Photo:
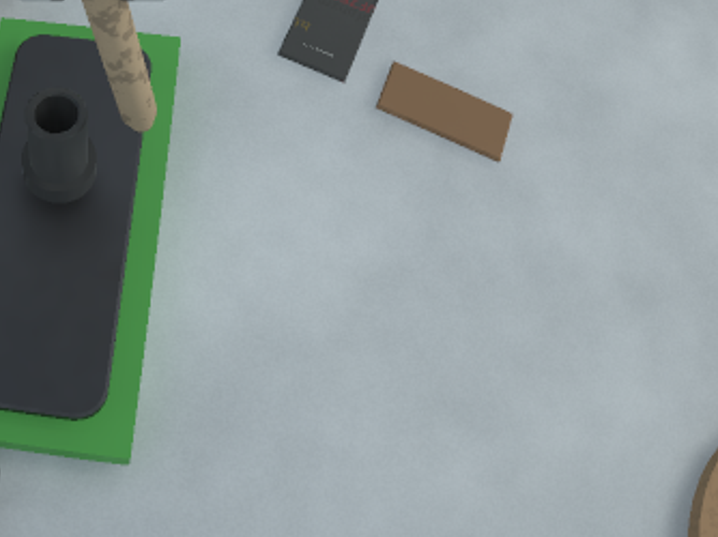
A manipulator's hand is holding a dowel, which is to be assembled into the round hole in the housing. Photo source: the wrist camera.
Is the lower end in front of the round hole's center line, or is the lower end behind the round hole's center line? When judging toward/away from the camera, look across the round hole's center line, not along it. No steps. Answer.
in front
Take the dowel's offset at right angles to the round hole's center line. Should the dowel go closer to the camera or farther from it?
Farther
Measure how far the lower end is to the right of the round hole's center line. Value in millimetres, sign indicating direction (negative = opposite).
18.8
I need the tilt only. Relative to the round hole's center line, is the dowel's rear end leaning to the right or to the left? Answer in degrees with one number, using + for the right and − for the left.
-11
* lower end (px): (142, 122)
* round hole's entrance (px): (56, 112)
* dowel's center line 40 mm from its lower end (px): (108, 11)
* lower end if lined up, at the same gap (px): (55, 111)
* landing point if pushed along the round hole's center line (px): (142, 124)
